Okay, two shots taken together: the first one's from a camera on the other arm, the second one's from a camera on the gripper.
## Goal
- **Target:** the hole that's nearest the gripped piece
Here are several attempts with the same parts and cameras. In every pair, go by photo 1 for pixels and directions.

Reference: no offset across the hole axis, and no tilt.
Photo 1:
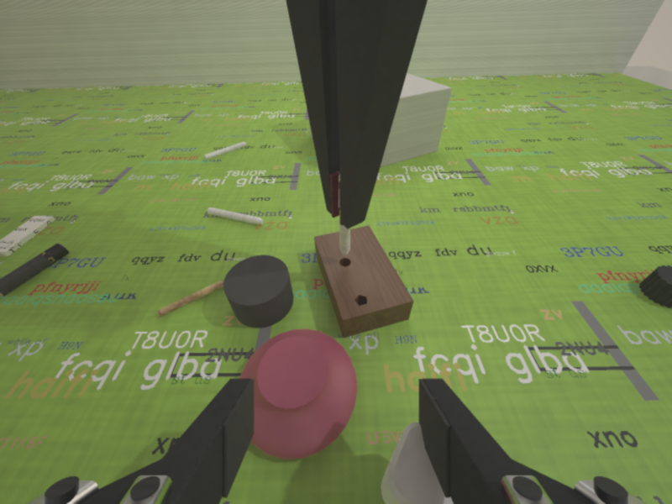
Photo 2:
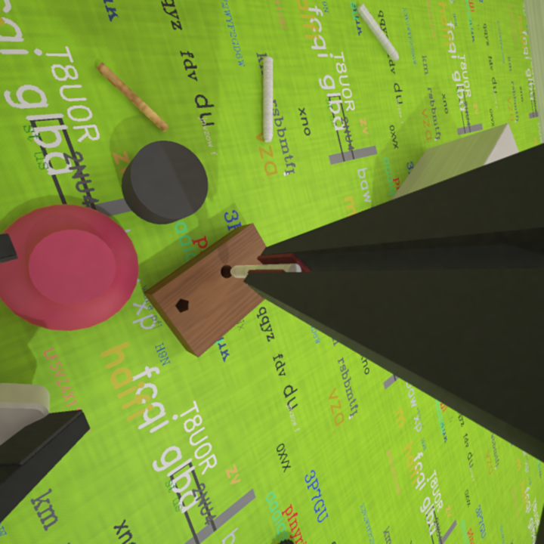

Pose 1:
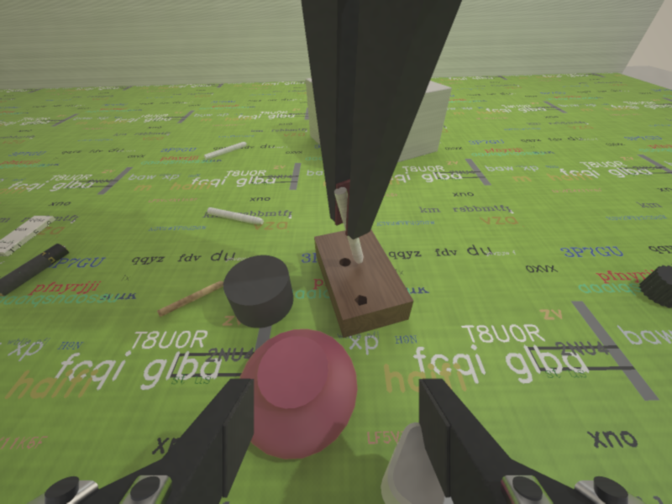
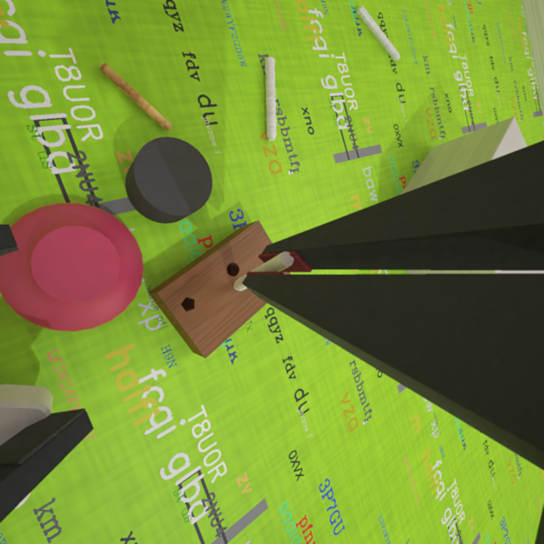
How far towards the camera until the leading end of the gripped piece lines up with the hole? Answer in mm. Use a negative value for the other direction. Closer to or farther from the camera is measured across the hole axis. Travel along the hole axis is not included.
-1.7
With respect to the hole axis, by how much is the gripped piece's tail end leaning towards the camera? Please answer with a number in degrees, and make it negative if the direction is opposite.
1.3
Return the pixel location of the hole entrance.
[345, 262]

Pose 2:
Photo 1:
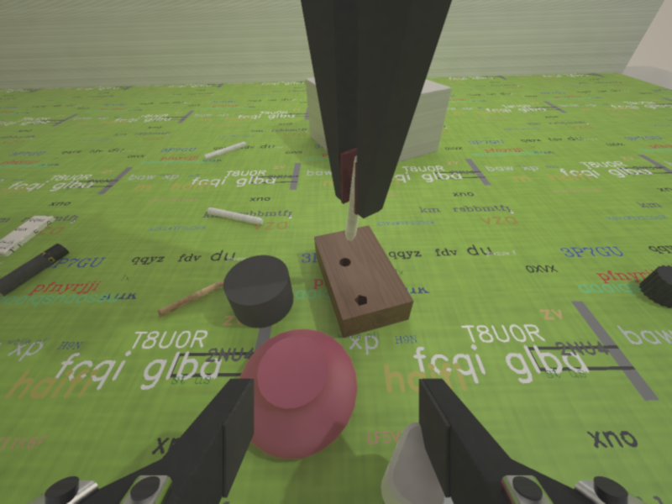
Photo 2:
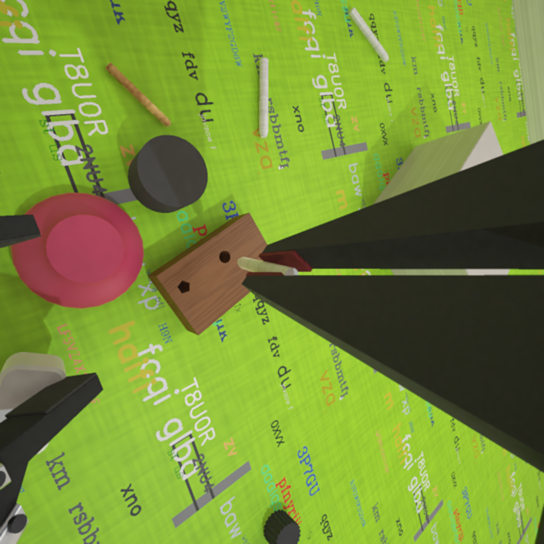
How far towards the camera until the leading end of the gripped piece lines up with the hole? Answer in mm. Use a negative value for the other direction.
-2.9
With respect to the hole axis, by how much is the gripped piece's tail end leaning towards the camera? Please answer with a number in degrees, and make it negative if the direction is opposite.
7.9
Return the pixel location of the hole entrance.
[345, 262]

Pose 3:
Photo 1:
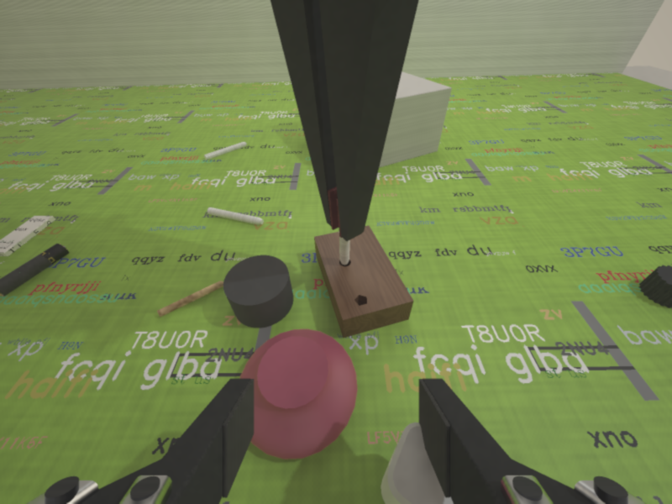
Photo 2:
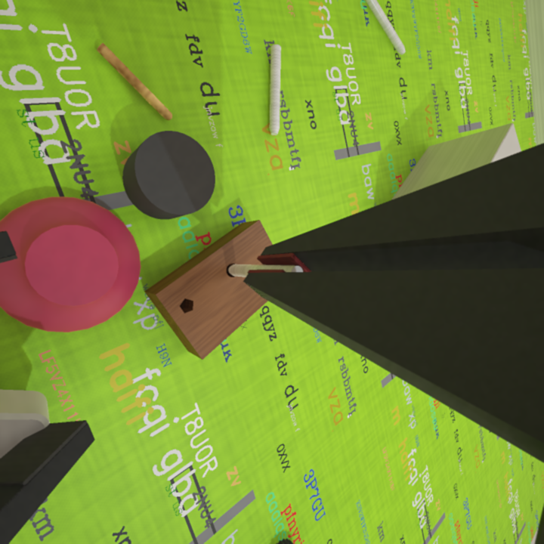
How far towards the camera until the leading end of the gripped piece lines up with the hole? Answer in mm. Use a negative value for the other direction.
-0.3
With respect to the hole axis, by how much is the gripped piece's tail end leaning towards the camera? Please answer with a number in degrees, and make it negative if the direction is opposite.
-0.1
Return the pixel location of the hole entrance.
[345, 262]

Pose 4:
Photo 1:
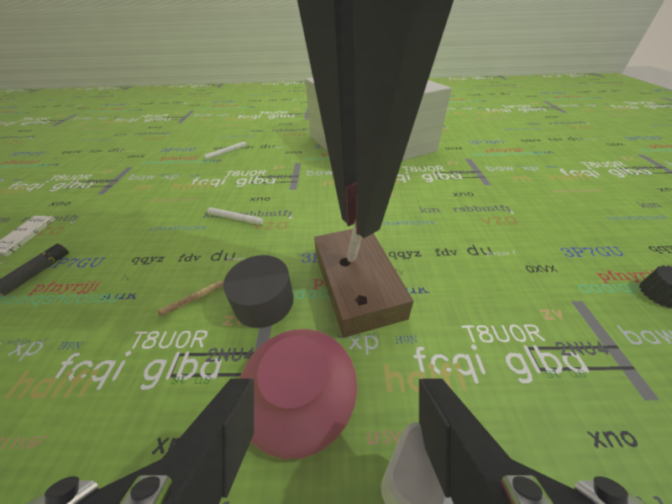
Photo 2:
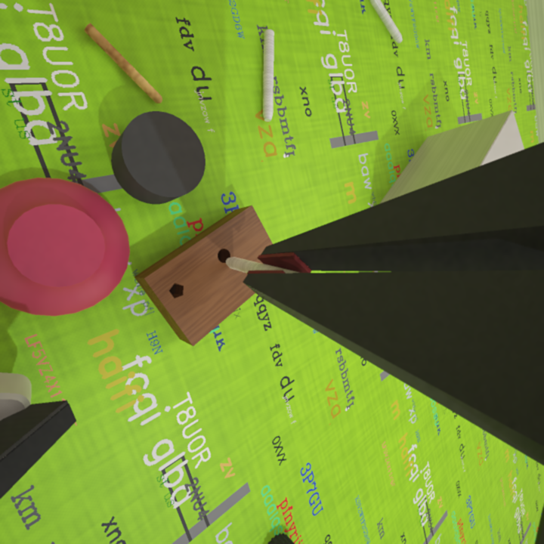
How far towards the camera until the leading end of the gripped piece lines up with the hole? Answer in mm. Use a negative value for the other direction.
1.7
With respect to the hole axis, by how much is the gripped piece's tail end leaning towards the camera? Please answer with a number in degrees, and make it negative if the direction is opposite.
-3.1
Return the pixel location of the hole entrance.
[345, 262]

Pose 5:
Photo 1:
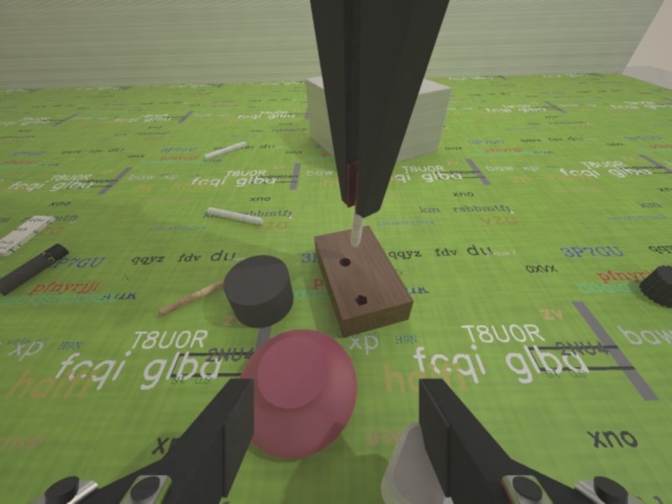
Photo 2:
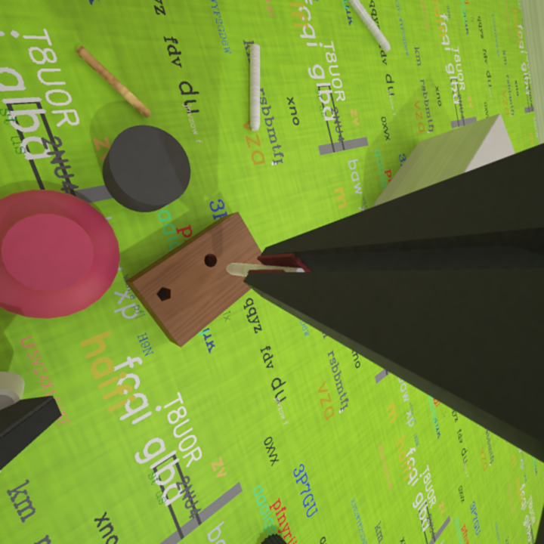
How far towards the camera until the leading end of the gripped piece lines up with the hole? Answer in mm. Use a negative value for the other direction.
4.5
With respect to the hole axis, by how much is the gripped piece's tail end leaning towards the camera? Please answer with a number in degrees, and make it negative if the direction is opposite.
-4.4
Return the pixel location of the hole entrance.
[345, 262]
